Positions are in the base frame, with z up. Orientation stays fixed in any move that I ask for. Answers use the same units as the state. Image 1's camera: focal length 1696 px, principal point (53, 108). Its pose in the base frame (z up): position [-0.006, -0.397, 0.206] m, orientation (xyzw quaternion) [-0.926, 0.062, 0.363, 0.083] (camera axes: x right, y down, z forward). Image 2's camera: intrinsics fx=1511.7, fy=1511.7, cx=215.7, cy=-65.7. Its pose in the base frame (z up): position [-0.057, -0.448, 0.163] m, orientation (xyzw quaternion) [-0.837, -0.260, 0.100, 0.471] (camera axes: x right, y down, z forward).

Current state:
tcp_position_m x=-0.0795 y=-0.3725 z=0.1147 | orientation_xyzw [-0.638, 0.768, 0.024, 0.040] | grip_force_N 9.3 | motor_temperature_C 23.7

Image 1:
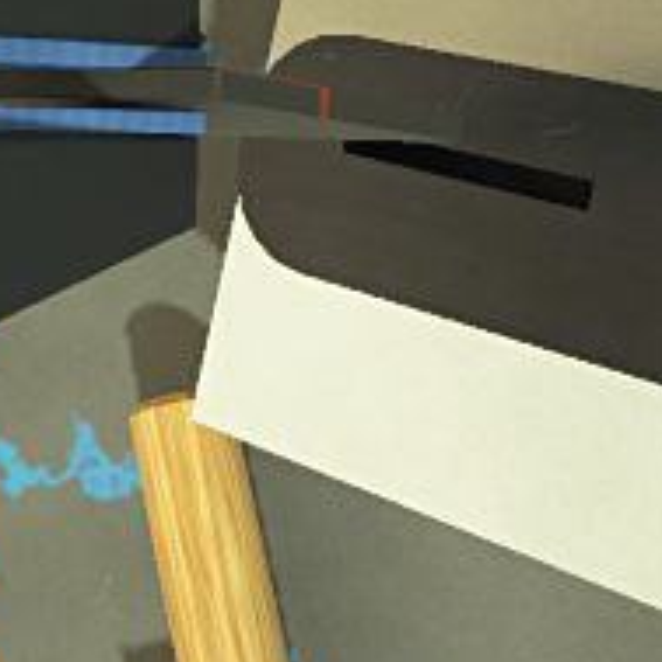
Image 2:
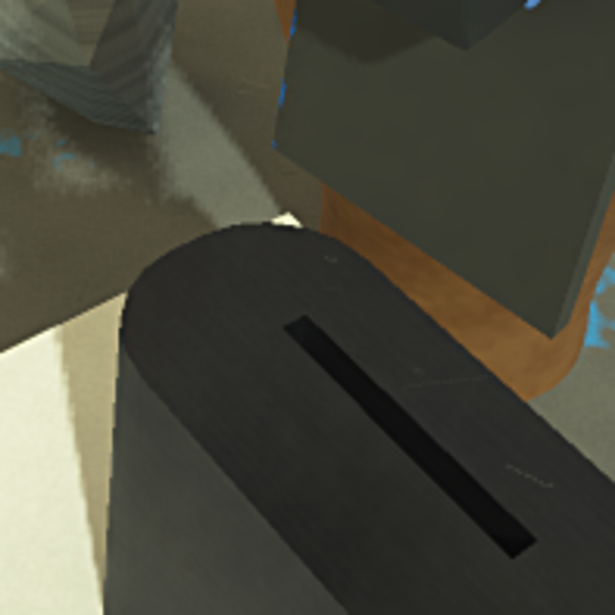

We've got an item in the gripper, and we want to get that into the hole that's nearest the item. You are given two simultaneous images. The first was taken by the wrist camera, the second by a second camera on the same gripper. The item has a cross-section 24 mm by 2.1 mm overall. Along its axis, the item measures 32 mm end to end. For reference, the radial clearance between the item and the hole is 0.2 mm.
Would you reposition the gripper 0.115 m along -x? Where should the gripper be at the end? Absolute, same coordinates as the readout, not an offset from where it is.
x=-0.1945 y=-0.3725 z=0.1147
